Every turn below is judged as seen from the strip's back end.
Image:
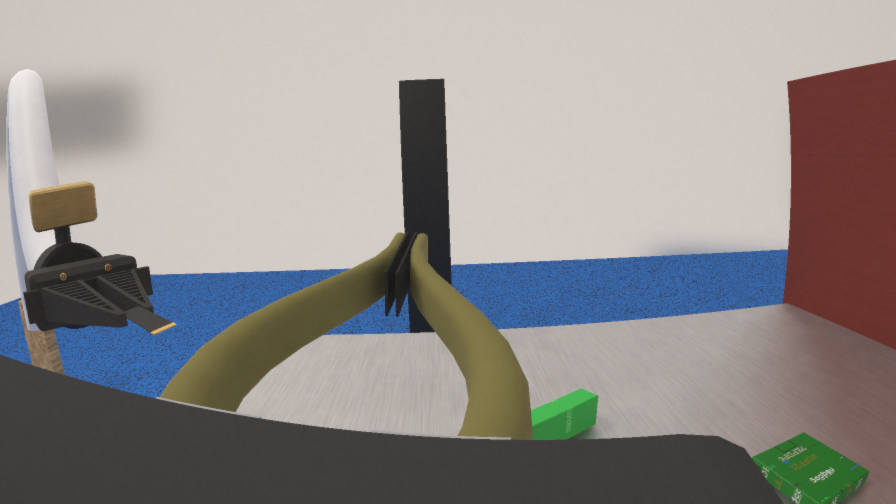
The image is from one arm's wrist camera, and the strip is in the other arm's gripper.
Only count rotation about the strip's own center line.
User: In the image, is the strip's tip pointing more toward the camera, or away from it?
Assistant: toward

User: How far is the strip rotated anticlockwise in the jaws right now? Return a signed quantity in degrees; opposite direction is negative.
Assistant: -8
